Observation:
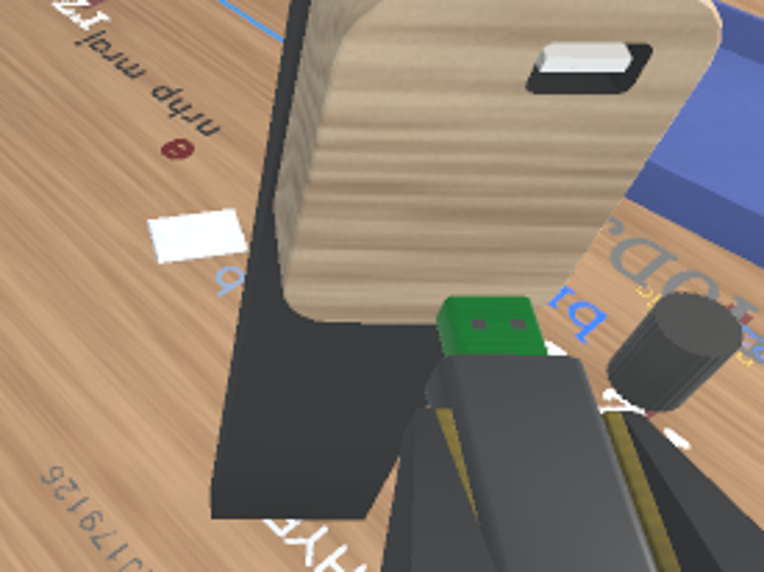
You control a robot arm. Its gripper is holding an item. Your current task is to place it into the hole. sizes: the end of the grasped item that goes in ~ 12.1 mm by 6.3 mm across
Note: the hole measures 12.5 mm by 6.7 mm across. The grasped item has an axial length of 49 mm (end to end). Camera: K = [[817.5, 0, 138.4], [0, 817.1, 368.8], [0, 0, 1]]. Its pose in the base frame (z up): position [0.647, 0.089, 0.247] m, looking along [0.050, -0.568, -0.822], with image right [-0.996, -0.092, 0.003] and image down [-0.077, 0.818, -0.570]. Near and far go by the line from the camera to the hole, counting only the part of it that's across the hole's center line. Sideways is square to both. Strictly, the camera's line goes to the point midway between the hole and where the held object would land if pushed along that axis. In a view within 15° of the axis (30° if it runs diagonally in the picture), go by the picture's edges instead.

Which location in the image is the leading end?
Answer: (481, 308)
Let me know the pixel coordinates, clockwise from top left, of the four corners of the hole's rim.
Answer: (544, 42), (658, 43), (628, 94), (521, 93)
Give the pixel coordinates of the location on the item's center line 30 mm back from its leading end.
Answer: (537, 501)
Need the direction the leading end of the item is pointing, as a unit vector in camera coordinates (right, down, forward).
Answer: [0.01, -0.82, 0.57]
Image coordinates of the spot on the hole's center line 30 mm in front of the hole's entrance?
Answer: (684, 267)
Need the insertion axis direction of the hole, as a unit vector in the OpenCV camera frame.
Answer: [0.01, -0.82, 0.57]
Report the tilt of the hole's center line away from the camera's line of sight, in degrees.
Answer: 43°
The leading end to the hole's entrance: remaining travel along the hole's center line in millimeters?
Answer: 8 mm
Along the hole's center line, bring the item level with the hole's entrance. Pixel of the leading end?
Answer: (470, 269)
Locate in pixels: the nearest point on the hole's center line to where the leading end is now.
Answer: (608, 111)
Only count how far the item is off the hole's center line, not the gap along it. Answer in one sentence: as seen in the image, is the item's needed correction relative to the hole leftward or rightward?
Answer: Its needed correction is rightward.
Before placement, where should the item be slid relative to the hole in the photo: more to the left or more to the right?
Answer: It should be slid more to the right.
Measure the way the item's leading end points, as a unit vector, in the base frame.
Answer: [0.08, -1.00, 0.00]
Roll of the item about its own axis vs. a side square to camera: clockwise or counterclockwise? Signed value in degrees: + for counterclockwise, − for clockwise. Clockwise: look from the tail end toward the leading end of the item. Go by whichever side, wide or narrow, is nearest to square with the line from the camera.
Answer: -28
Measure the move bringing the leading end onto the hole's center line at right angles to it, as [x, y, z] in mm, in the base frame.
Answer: [-1.9, -0.2, 33.9]
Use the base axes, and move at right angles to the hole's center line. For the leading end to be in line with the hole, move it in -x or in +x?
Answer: -x
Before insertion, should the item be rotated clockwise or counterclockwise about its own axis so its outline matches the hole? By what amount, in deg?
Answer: 0°
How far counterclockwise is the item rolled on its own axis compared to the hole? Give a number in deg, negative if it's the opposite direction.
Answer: 0
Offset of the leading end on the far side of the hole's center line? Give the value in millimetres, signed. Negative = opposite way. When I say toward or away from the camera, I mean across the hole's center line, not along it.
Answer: 27
